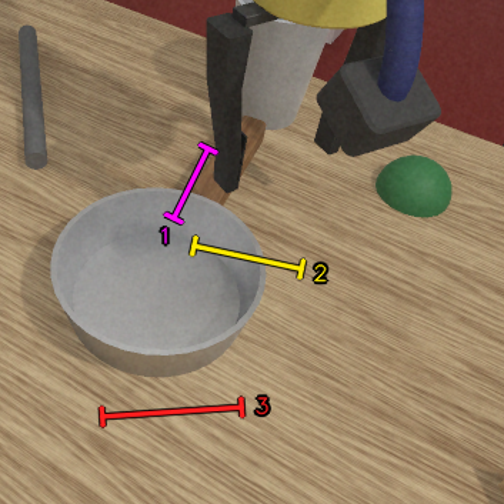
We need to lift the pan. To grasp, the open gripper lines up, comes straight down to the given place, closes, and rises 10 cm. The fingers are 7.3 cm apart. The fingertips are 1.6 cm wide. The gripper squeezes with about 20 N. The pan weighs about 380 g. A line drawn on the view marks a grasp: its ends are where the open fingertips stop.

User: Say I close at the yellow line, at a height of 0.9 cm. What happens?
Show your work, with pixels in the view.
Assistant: Open fingertips: (194, 245) and (301, 269)
Way in: clear.
The fingers overlap it by 2.8 cm from their tips.
Width at the pads: 2.4 cm
Once gripped, the pads press on it about 25° from head-on.
Weight: about 380 g
Center of mass: (163, 276), 5.2 cm horizontally from the middle of where it's gripped
That's more twist than the pads can resist.
Answer: It swings in the fingers, since they grip too far from its center of mass.
